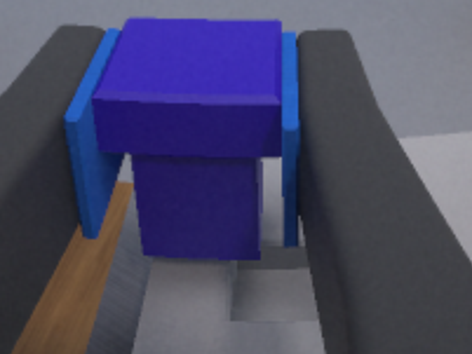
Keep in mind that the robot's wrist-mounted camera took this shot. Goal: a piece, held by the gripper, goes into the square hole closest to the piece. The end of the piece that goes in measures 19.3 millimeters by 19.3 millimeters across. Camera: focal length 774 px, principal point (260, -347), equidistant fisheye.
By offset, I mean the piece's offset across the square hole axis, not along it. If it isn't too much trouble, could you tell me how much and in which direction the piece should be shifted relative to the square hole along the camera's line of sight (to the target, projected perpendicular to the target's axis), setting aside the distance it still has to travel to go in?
8.7 mm toward the camera
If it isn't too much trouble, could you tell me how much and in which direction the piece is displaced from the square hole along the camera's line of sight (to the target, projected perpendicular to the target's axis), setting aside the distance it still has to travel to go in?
8.7 mm away from the camera
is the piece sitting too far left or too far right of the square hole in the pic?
too far left
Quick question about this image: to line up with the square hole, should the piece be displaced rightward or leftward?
It should be displaced rightward.
